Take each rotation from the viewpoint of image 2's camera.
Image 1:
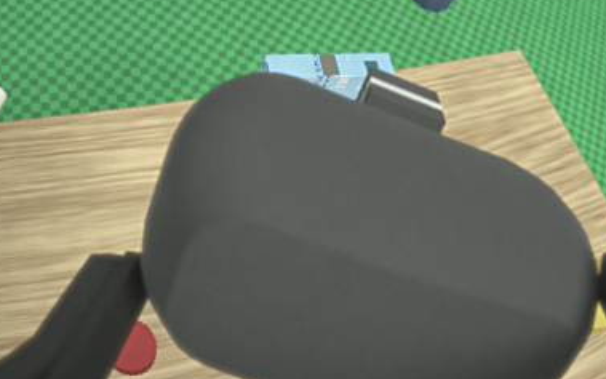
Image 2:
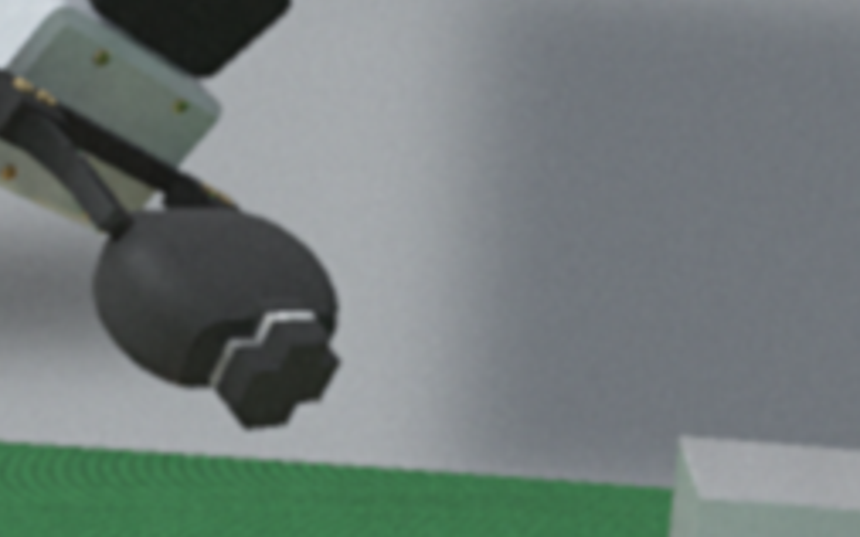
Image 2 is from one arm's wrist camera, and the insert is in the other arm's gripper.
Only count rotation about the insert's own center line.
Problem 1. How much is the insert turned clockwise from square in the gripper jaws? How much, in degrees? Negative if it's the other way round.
-23
